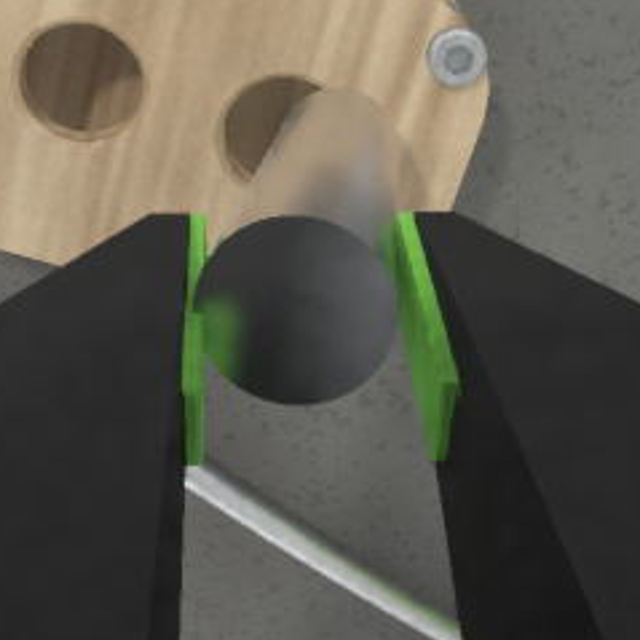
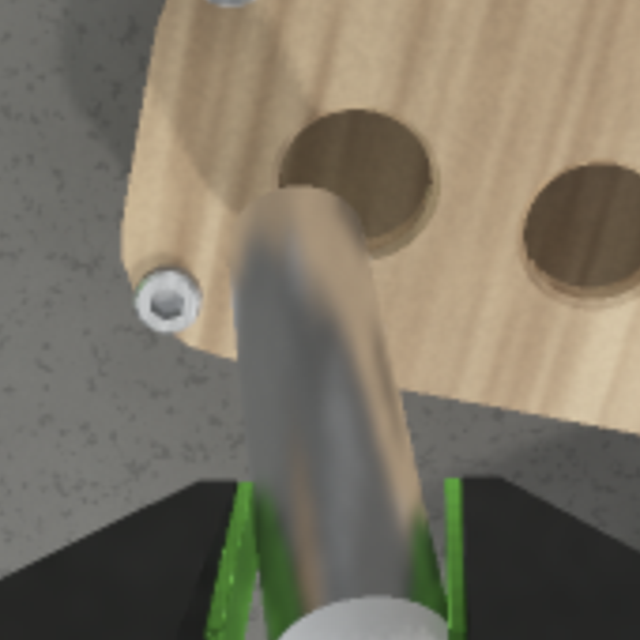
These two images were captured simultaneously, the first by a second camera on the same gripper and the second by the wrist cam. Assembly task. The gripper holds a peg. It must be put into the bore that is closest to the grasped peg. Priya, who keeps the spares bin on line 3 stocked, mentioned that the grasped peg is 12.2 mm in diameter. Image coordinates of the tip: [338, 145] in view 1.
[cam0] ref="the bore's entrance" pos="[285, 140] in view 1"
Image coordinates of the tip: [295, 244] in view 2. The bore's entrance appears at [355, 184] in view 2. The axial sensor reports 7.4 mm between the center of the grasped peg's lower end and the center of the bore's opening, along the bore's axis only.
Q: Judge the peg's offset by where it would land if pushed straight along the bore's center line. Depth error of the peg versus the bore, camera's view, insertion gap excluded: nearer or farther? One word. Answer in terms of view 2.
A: farther
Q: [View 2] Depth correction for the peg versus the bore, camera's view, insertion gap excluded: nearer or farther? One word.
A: nearer
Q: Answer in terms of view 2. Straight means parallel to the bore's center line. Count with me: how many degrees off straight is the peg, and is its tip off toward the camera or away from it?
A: 11 degrees, toward the camera.
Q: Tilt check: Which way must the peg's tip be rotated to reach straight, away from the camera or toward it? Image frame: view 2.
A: The tip must be rotated 11° away from the camera.
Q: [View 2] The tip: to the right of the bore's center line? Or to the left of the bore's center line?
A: Left
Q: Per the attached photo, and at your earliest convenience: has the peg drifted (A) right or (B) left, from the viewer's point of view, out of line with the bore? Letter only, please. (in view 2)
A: B
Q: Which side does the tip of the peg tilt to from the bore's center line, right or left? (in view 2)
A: Left
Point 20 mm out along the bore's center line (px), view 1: [283, 225]
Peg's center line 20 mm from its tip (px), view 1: [325, 195]
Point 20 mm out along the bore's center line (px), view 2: [359, 272]
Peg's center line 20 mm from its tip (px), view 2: [318, 388]
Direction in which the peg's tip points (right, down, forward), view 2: [-0.17, -0.71, 0.69]
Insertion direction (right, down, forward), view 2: [-0.08, -0.56, 0.83]
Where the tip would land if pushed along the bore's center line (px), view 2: [297, 214]
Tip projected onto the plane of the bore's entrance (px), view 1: [335, 118]
